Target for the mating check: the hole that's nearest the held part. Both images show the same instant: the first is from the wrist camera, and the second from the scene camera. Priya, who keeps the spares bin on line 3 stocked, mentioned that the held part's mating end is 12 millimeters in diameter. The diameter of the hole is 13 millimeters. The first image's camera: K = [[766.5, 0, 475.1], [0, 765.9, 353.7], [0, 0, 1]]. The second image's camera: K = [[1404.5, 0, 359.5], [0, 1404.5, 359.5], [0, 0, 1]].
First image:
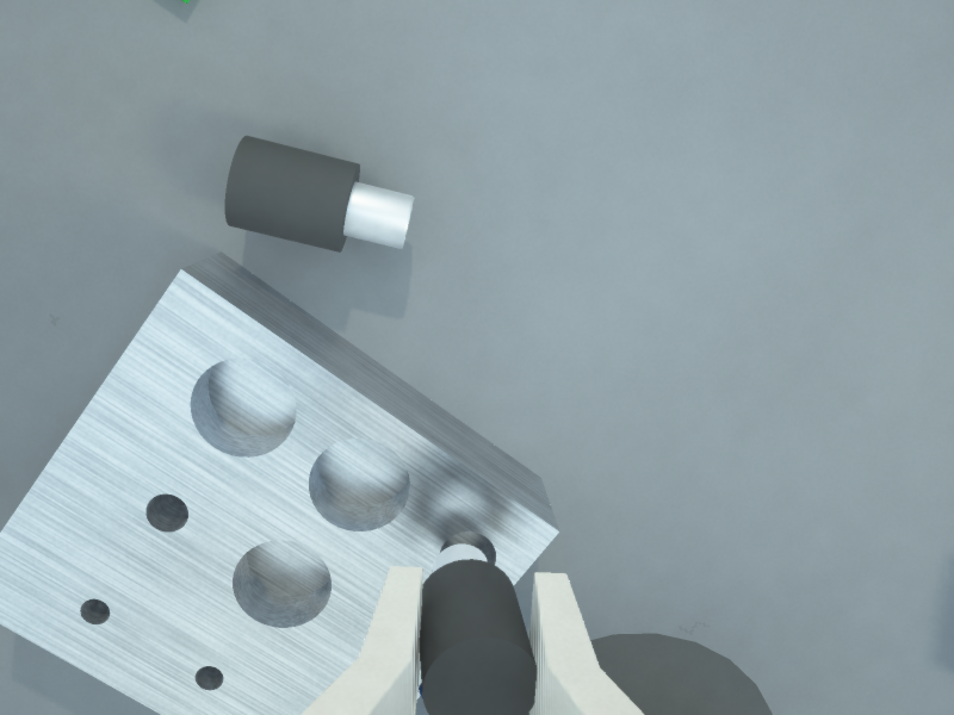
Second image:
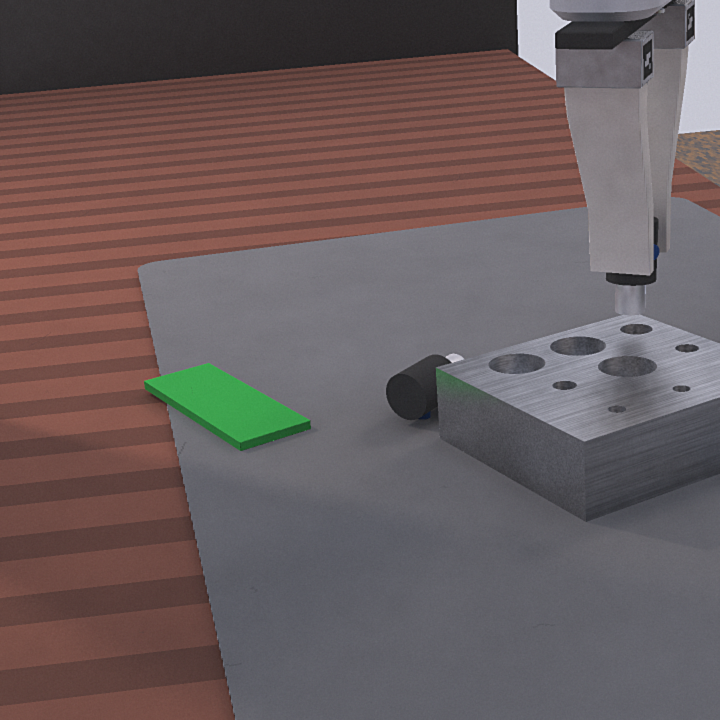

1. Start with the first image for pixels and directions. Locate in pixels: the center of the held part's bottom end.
[460, 567]
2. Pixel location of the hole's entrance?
[467, 557]
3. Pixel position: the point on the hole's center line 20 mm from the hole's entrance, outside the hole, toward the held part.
[472, 608]
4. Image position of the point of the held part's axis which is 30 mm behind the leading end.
[476, 658]
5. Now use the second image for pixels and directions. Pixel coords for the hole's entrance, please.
[636, 329]
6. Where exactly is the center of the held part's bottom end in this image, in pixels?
[629, 311]
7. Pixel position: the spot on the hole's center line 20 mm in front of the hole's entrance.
[636, 281]
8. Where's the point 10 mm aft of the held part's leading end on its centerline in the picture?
[630, 287]
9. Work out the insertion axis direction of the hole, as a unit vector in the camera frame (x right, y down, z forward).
[0.07, 0.94, 0.35]
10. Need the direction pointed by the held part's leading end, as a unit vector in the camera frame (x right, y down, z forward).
[0.03, 0.95, 0.30]
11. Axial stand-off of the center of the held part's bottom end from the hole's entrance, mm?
8 mm
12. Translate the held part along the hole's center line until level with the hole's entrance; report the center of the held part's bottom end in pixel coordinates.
[630, 330]
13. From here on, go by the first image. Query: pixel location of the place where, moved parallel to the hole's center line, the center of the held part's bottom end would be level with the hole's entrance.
[459, 549]
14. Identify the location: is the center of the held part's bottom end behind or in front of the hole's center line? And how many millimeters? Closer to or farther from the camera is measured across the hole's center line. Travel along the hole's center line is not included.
In front, 2 mm
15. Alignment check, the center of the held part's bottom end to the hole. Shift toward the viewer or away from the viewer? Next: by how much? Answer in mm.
Away, 2 mm
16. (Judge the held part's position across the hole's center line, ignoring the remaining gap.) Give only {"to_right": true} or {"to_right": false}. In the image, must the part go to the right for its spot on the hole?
{"to_right": true}
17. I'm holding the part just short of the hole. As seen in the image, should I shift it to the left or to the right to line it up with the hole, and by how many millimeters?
To the right, 2 mm
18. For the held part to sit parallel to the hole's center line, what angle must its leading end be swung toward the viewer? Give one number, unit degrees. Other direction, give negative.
-2
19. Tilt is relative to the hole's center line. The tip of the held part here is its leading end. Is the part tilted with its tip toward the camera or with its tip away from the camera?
It's tilted 2° with its tip toward the camera.
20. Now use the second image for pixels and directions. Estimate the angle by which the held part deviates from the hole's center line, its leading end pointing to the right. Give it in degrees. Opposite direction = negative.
-2
